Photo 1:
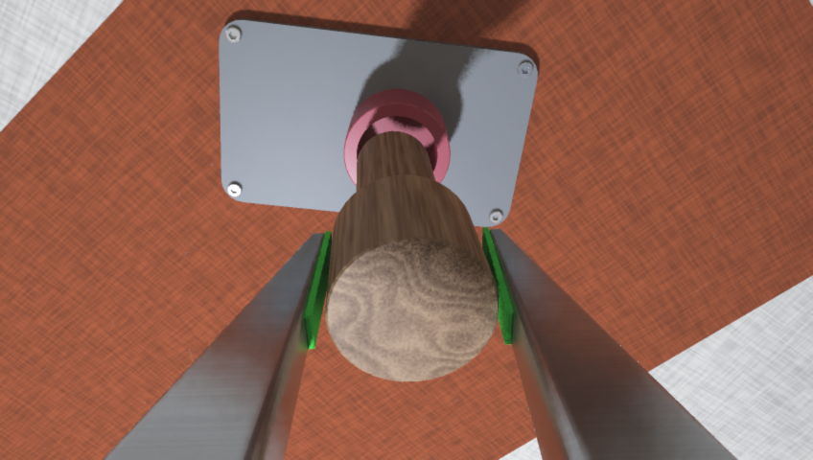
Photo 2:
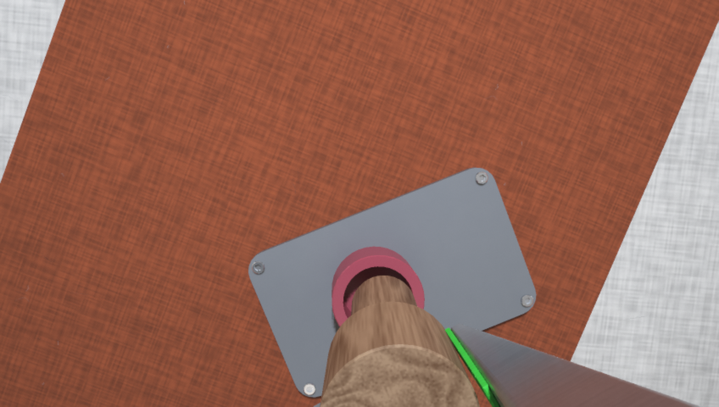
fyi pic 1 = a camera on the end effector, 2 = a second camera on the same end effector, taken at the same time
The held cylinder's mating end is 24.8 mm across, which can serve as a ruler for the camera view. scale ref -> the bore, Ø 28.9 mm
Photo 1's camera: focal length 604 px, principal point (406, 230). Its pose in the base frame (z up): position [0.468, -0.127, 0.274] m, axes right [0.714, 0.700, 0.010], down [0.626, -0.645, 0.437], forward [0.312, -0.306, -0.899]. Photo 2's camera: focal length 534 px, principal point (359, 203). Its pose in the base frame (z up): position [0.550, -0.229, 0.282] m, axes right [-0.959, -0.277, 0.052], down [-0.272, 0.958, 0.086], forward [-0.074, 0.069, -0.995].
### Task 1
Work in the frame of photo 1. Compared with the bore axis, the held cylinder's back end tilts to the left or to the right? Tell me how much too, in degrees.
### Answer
Right, 3 deg
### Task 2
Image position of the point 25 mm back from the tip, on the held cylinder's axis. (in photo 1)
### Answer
(397, 193)
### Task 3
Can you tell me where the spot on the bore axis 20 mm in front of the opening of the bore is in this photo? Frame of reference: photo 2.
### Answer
(383, 315)
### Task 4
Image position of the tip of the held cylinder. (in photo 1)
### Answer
(393, 165)
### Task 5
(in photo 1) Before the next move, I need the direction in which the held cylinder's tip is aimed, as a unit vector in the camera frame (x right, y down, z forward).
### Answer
[-0.07, -0.45, 0.89]
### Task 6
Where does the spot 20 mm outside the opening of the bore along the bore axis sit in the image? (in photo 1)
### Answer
(396, 175)
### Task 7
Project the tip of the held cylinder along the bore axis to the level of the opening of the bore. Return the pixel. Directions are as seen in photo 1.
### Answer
(393, 156)
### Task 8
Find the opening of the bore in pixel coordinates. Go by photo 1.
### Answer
(397, 155)
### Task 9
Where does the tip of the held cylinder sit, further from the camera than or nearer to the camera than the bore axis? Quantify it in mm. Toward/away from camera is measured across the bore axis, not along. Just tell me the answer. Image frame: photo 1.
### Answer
0 mm
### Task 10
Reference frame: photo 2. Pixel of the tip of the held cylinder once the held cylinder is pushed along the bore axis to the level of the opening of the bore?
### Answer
(381, 299)
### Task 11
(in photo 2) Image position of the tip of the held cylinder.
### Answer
(383, 305)
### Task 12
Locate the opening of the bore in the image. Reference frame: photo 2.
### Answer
(378, 301)
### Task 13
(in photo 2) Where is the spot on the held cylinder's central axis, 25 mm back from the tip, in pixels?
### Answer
(386, 327)
